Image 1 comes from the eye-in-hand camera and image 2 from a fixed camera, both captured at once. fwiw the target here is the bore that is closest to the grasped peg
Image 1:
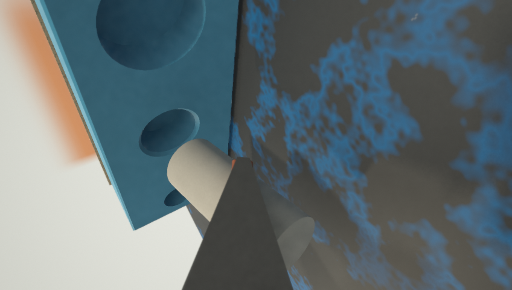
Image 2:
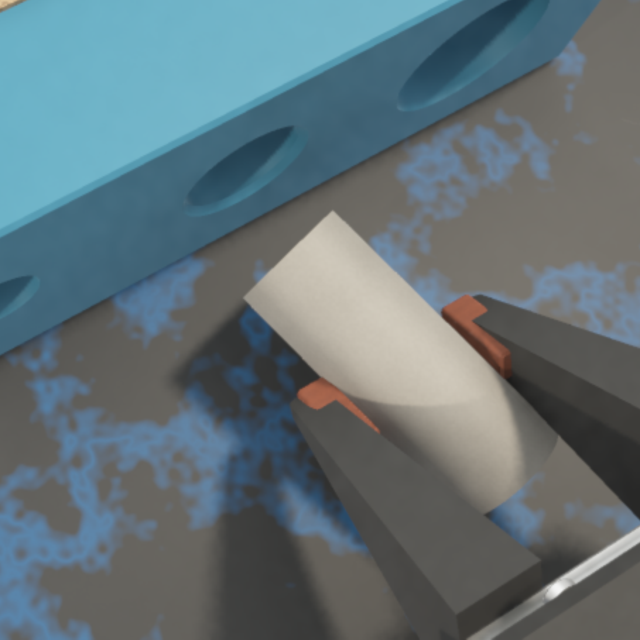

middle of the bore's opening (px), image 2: (246, 172)
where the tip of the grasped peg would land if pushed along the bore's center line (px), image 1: (173, 135)
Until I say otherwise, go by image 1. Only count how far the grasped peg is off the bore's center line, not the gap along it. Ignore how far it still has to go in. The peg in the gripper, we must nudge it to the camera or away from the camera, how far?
To the camera, 2 mm.
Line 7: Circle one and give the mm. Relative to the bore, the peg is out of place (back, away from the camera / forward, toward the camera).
Back, away from the camera, 2 mm
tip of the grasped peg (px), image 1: (192, 163)
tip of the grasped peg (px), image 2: (287, 254)
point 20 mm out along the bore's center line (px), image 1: (190, 165)
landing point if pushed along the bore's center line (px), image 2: (237, 179)
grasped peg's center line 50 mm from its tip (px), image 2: (476, 443)
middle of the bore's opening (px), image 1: (170, 133)
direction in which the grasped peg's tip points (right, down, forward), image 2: [-0.69, -0.71, 0.11]
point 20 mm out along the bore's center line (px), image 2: (301, 254)
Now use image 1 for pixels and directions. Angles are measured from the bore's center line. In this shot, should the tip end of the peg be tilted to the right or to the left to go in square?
It should be tilted to the right.
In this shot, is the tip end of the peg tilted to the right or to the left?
It's tilted to the left.
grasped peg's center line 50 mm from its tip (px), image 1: (274, 233)
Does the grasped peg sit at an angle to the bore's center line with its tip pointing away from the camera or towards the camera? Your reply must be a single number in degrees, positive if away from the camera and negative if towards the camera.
12
